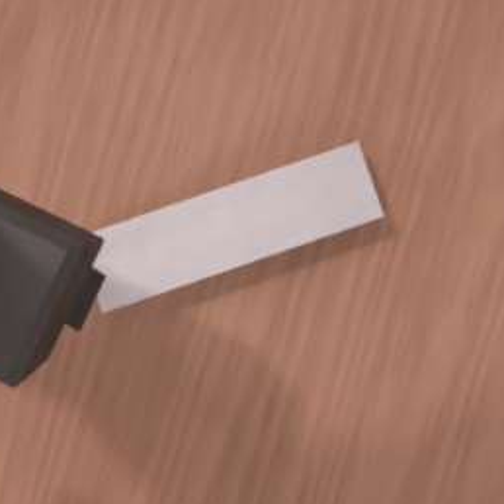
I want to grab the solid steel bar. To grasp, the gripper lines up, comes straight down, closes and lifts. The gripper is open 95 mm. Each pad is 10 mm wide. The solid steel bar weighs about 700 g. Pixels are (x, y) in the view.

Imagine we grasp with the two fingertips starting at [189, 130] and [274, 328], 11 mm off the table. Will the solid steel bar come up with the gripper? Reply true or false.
true
